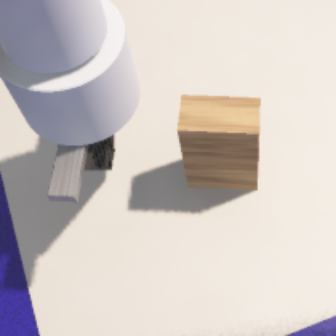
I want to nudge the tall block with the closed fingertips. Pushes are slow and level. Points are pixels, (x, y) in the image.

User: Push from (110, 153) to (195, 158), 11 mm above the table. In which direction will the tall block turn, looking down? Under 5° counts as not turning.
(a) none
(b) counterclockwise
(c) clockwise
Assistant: a
